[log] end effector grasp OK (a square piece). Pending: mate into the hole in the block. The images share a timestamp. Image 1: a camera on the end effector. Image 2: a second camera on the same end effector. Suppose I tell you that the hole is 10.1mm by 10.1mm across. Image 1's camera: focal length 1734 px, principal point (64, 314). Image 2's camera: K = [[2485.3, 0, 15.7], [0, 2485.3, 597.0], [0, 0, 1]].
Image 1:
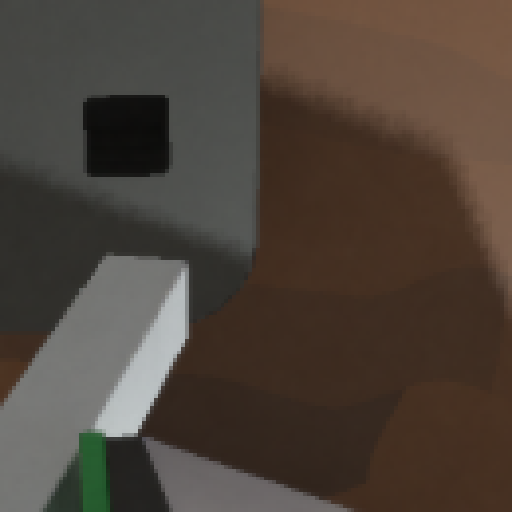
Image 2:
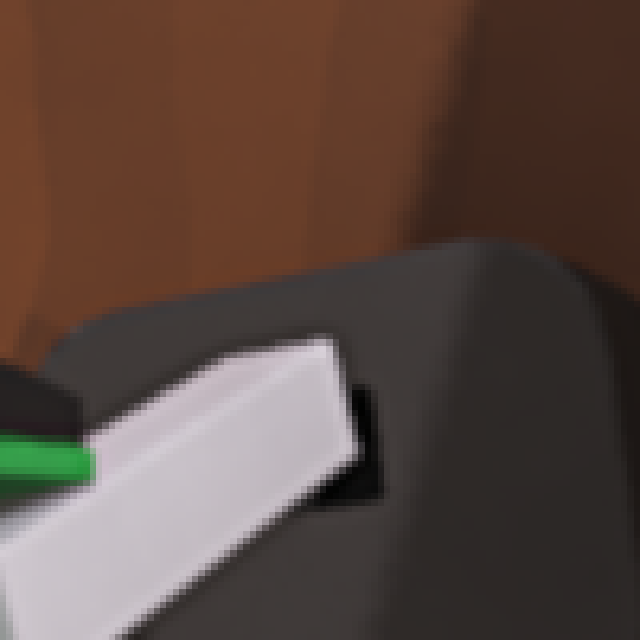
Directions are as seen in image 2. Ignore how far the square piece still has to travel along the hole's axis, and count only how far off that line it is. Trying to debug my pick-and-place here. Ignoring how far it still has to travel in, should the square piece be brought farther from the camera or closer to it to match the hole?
Farther
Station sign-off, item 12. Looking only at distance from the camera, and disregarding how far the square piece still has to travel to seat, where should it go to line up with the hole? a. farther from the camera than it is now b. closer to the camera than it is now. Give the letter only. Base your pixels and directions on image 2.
a
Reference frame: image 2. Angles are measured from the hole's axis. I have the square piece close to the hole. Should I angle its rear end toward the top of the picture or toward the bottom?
Top
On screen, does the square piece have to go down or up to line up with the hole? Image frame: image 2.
Down
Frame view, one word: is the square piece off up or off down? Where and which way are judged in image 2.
up
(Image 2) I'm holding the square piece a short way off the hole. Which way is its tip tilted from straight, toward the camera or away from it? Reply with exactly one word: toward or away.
away
